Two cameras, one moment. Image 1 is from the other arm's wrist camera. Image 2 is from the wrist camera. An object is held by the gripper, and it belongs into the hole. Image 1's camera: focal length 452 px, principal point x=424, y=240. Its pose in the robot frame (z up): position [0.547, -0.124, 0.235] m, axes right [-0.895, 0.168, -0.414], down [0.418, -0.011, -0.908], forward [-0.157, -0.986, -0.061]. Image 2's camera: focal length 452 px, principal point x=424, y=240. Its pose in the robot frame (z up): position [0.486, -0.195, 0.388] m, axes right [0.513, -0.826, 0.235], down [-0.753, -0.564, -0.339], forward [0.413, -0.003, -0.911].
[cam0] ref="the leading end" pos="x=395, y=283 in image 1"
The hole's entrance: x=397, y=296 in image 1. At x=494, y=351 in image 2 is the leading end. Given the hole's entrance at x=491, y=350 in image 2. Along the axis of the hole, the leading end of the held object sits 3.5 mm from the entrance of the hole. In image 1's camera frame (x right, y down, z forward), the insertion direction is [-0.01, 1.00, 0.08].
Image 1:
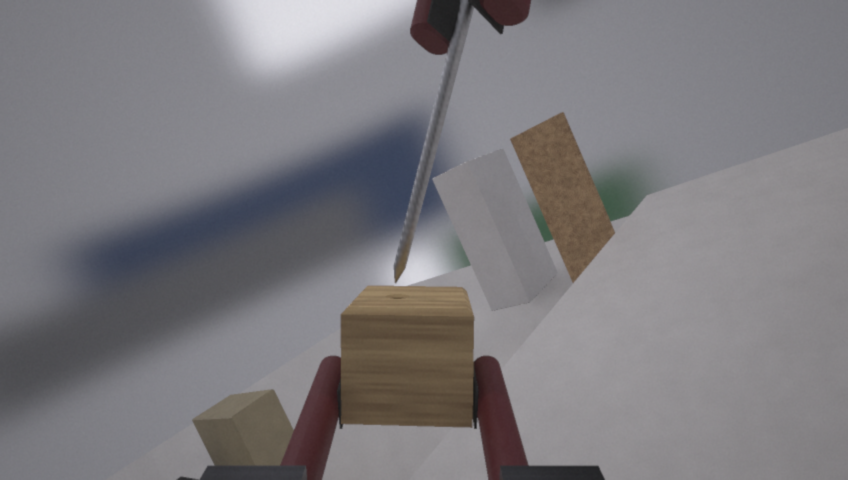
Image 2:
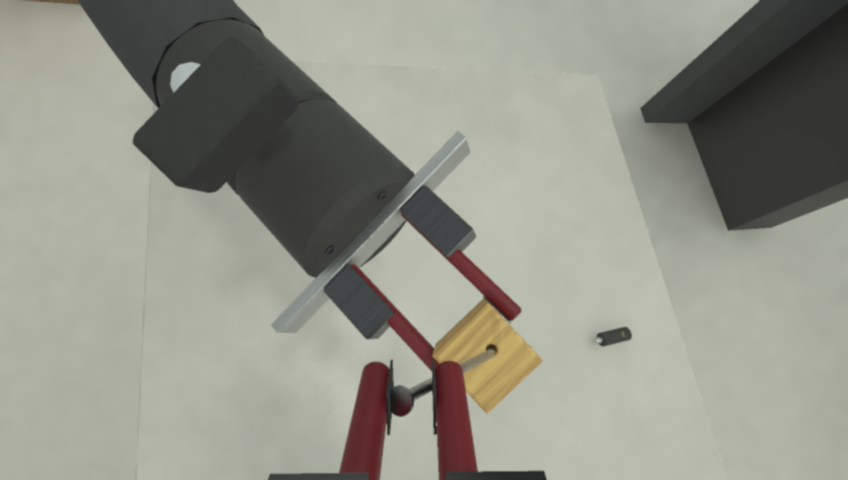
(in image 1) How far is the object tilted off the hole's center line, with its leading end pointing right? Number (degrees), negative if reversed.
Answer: -13
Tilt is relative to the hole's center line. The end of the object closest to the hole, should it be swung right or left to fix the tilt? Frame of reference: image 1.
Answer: It should be swung right.
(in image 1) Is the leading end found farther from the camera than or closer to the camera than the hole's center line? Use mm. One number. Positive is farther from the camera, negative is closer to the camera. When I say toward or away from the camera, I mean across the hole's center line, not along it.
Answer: 0.4
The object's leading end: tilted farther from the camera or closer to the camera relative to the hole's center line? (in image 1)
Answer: Farther
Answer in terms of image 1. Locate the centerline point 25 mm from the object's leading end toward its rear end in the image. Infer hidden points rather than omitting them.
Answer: x=418, y=193
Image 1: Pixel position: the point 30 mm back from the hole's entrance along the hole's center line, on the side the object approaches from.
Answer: x=398, y=180
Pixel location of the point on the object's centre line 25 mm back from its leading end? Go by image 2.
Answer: x=472, y=363
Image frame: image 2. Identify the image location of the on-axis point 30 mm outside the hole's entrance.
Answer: x=498, y=368
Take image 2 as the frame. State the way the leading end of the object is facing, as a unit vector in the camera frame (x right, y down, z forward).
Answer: [0.43, 0.07, 0.90]
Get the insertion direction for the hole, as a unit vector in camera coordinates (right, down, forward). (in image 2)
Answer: [0.07, 0.05, 1.00]
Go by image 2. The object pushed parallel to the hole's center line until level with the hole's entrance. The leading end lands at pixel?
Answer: x=493, y=349
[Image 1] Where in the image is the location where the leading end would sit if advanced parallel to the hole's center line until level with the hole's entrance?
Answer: x=395, y=296
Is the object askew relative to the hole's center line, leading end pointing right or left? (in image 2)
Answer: Right
